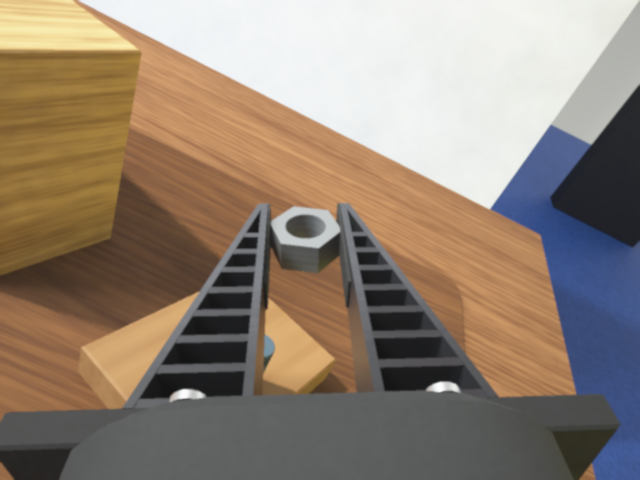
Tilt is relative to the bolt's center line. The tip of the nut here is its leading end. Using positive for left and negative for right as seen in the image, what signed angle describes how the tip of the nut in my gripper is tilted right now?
-19°
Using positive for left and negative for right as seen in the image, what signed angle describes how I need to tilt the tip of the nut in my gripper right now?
19°
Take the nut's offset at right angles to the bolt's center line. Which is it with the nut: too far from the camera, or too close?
Too close to the camera, 0.7 mm.
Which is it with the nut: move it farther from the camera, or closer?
Move it farther from the camera, 0.7 mm.
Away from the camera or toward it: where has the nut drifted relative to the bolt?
Toward it
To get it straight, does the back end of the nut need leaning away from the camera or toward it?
Away from the camera
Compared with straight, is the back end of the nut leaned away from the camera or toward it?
Toward the camera
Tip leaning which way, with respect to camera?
Away from the camera.
